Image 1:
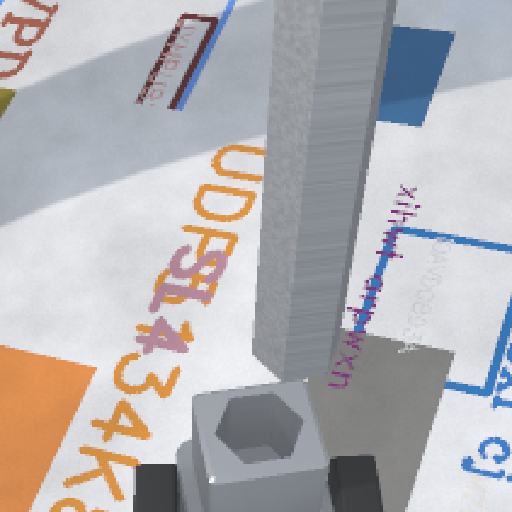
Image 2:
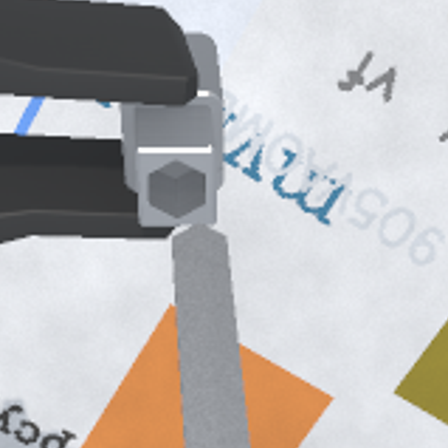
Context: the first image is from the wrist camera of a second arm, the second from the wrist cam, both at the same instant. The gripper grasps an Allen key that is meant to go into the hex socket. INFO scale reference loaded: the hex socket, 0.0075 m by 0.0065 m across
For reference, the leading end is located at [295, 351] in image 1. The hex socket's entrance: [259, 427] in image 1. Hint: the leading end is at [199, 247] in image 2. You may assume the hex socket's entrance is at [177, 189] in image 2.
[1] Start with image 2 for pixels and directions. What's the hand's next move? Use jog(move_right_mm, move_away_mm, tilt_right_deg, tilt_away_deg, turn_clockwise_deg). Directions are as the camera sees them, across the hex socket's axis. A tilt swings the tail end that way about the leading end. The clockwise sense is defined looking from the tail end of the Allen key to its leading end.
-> jog(-2.0, -3.1, 0, 0, 0)
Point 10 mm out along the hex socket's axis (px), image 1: [265, 354]
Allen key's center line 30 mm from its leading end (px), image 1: [333, 33]
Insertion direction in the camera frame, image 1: [-0.06, 0.58, 0.81]
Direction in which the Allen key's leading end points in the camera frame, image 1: [-0.06, 0.58, 0.81]
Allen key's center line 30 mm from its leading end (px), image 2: [215, 429]
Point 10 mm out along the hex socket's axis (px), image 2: [180, 240]
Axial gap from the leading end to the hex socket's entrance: 7.0 mm
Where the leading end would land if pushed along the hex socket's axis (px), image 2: [196, 212]
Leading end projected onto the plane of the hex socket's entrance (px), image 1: [289, 401]
